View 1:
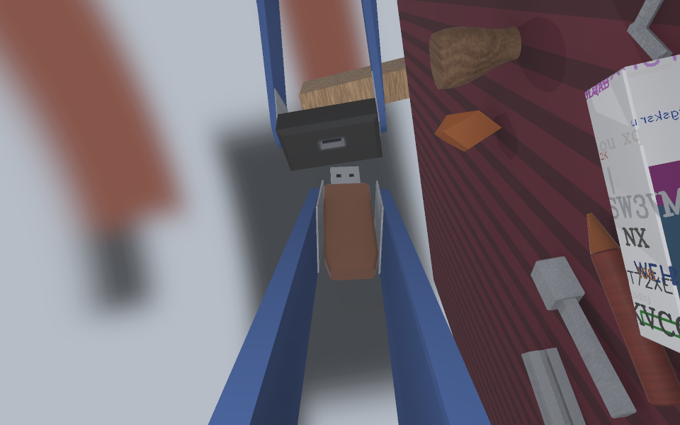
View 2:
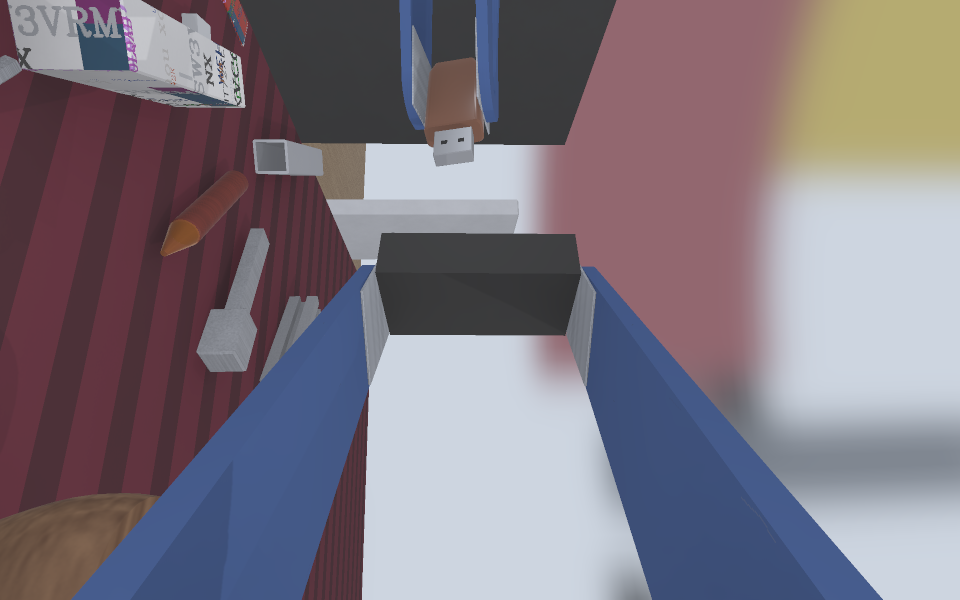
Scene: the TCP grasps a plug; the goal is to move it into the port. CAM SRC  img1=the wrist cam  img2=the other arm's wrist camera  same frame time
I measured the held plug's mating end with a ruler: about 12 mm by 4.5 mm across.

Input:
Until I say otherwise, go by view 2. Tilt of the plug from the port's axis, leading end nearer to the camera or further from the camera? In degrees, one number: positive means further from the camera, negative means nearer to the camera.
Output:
0

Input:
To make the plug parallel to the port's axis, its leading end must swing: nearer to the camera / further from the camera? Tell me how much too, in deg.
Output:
0°

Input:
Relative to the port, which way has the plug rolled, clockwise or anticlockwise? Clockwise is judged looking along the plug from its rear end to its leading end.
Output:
Clockwise

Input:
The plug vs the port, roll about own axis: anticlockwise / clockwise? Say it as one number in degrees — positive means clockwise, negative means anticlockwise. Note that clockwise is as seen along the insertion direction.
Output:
9

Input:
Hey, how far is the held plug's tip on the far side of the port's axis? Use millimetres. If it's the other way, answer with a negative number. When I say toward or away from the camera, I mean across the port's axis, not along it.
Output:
-9

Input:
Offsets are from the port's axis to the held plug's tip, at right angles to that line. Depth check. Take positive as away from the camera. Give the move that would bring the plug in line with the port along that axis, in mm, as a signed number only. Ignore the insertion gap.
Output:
+9
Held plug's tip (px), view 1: [344, 170]
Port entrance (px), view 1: [332, 143]
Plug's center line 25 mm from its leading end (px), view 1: [347, 214]
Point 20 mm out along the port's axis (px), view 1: [332, 170]
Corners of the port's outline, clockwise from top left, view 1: [318, 141], [343, 137], [345, 145], [320, 149]
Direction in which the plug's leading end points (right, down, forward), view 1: [-0.04, -0.75, 0.65]
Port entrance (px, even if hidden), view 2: [475, 256]
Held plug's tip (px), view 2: [453, 158]
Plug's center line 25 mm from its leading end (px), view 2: [454, 111]
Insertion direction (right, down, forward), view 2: [0.00, 0.80, -0.60]
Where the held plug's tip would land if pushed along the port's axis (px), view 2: [450, 232]
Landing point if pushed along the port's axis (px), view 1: [342, 126]

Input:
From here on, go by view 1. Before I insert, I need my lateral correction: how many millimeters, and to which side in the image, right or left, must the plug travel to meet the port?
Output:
5 mm, left
